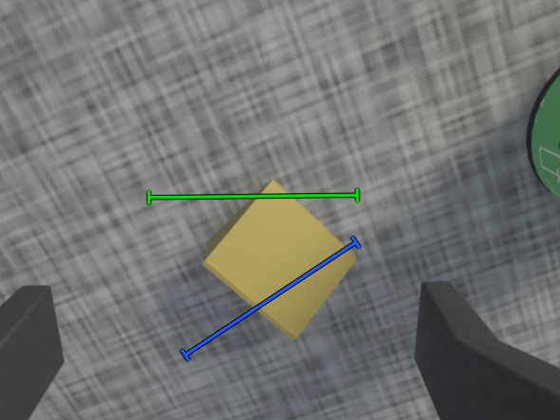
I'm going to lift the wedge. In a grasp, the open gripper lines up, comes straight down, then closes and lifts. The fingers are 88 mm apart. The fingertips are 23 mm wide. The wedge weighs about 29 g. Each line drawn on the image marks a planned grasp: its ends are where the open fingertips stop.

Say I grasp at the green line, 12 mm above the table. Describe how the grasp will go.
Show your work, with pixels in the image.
Open fingertips: (148, 197) and (357, 195)
Way in: clear.
The fingers overlap it by 2 mm from their tips.
They meet a corner or a slope.
That's too steep for friction to hold.
Answer: It slips out of the fingers as they lift.
